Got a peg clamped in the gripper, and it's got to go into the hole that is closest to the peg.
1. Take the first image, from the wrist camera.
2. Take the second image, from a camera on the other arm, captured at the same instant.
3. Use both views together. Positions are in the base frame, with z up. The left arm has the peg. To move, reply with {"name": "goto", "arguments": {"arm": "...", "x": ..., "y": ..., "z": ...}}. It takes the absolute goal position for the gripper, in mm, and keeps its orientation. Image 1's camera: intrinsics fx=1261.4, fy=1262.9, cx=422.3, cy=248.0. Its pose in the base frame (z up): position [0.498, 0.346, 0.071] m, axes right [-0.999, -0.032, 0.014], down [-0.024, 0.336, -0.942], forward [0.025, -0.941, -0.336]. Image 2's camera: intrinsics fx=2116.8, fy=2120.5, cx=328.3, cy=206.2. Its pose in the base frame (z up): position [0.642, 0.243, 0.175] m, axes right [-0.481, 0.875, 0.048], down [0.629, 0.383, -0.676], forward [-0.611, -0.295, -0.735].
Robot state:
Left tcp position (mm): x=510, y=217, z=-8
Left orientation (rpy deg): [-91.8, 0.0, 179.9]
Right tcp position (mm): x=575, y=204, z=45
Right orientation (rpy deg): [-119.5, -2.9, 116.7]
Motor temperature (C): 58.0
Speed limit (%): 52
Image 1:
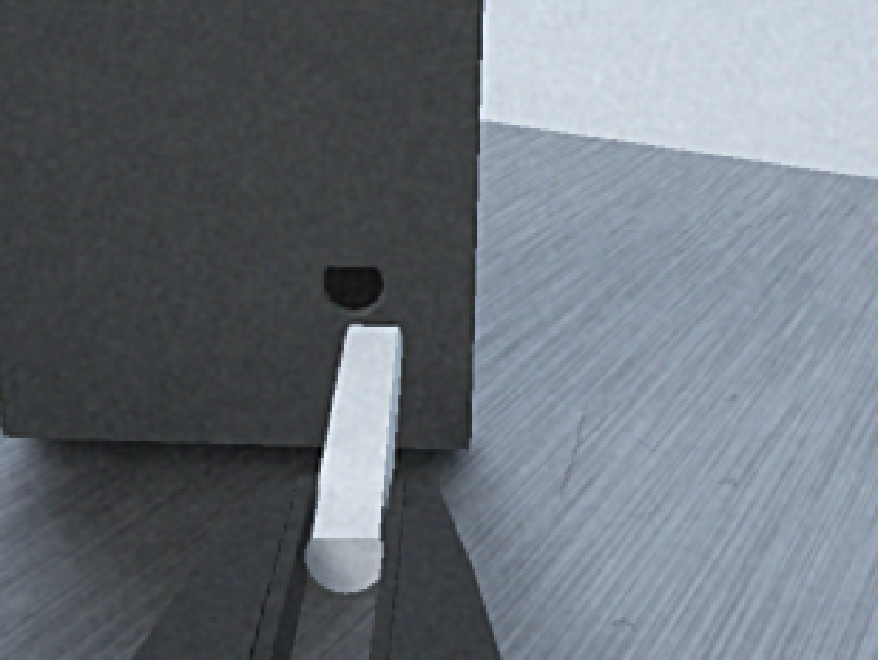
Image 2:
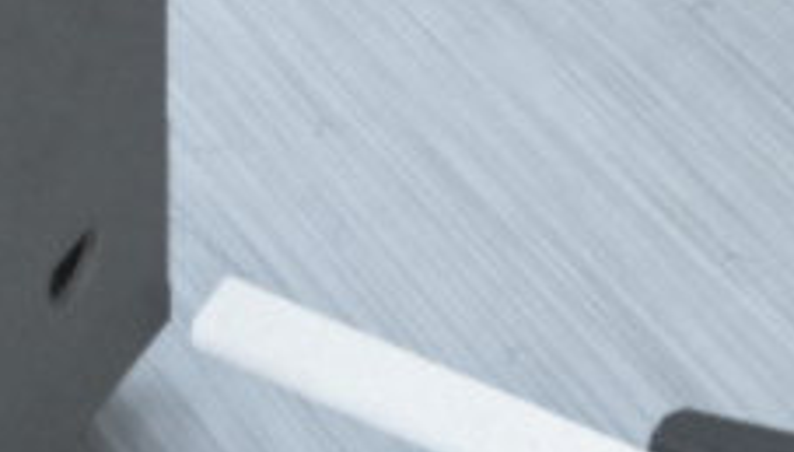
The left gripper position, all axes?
x=510, y=217, z=-8

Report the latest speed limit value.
52%

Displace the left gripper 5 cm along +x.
{"name": "goto", "arguments": {"arm": "left", "x": 560, "y": 217, "z": -8}}
